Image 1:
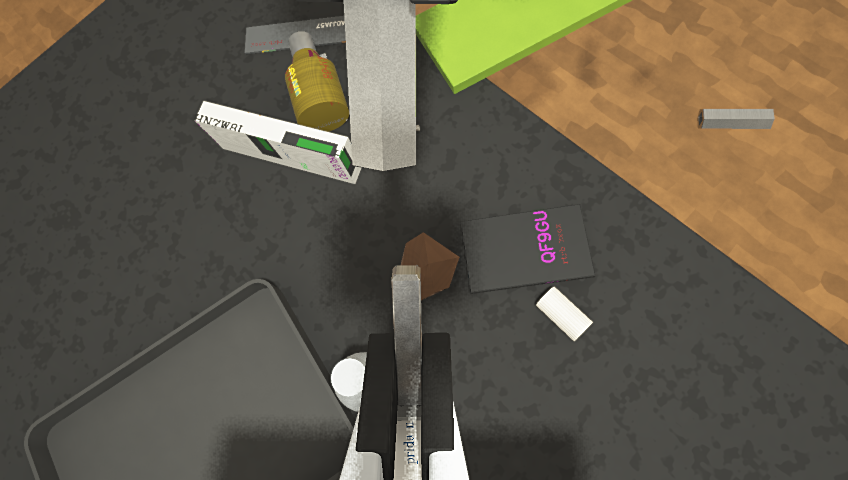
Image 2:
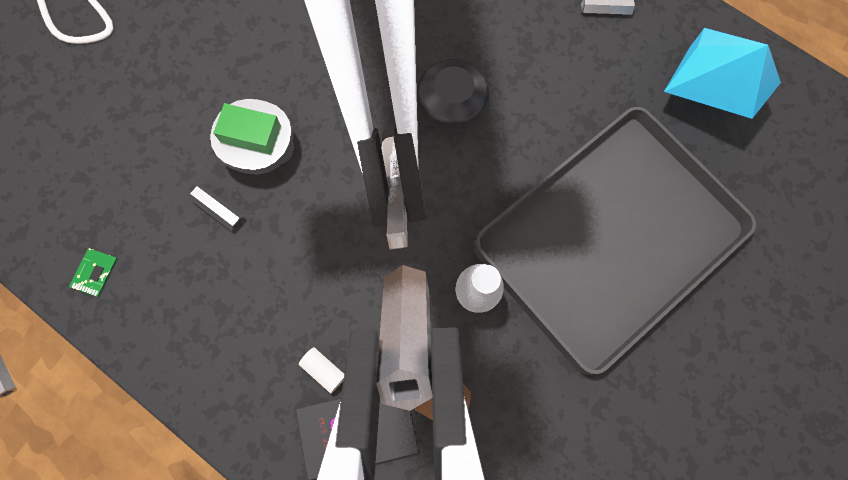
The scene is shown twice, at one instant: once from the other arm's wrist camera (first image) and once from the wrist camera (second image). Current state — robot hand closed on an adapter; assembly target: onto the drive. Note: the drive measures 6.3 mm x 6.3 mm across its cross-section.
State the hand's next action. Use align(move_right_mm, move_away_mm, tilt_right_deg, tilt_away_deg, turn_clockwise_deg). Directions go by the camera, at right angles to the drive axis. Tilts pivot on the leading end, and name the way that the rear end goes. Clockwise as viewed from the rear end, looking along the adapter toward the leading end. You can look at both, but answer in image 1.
align(3.4, 1.5, -1, 1, 1)
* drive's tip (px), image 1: (406, 269)
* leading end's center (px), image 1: (385, 160)
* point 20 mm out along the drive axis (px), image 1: (403, 185)
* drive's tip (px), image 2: (397, 242)
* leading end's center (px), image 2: (406, 283)
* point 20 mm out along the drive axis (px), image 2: (396, 277)
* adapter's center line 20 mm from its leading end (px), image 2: (406, 328)
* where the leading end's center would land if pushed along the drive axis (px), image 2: (405, 237)
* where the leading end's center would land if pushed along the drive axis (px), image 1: (390, 273)
